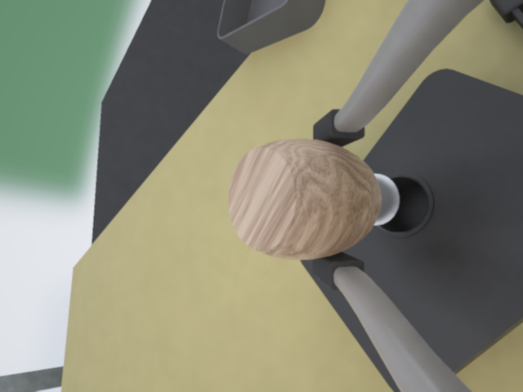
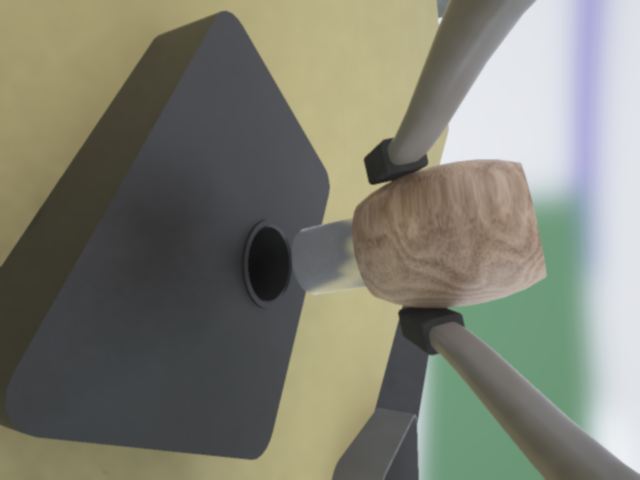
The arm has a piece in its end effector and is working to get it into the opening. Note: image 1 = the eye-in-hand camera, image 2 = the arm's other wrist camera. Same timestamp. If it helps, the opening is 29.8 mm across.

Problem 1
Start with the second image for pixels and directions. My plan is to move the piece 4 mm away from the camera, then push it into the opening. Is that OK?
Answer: Not yet. That move goes the wrong way. Swing the piece's back end 9° down in the image and 2° away from the camera, pivoting on its tip. Move the piece 4 mm towards the camera. Then push it straight in.
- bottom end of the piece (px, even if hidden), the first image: [374, 199]
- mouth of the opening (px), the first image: [396, 204]
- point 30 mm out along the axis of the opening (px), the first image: [366, 193]
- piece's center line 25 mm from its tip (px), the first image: [347, 199]
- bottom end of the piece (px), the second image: [308, 261]
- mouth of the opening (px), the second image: [272, 263]
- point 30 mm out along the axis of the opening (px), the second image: [341, 263]
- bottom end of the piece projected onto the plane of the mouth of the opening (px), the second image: [278, 261]
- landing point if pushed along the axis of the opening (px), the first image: [388, 203]
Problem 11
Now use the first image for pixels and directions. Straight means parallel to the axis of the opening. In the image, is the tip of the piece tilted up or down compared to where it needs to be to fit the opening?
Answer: up
